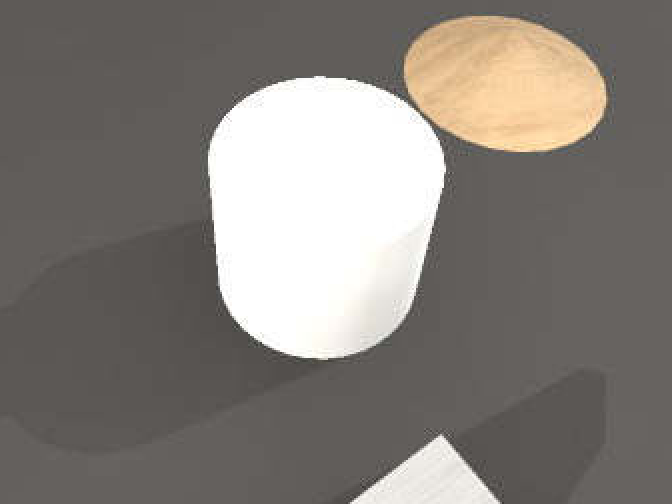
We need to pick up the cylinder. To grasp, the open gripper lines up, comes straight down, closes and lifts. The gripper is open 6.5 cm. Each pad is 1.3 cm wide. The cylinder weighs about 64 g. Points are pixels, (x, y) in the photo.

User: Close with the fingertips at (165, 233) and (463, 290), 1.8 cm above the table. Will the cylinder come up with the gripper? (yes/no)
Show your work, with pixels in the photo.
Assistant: Way in: clear.
The fingers overlap it by 2.2 cm from their tips.
Width at the pads: 4.6 cm
Once gripped, the pads press on it about 10° from head-on.
Weight: about 64 g
Center of mass: (321, 217), 1.1 cm horizontally from the middle of where it's gripped
The pads can hold that.
Answer: yes
